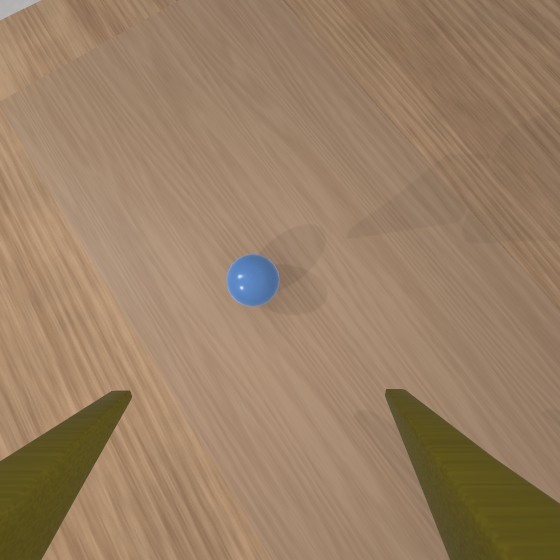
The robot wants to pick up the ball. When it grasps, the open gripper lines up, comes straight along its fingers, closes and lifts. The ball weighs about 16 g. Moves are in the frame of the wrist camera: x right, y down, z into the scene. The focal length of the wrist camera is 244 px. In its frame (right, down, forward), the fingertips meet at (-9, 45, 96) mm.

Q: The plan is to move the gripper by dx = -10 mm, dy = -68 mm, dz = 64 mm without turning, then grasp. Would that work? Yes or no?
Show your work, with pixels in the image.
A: Open fingertips: (175, 245) and (327, 243)
Their height above the table: 33 mm
Way in: clear.
Between the pads: nothing. They close 6 mm to the side of it.
Answer: No

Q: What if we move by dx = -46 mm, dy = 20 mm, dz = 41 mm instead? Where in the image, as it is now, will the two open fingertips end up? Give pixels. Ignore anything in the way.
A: (93, 394) and (271, 393)

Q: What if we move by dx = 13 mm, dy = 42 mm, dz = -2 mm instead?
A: (162, 504) and (421, 504)
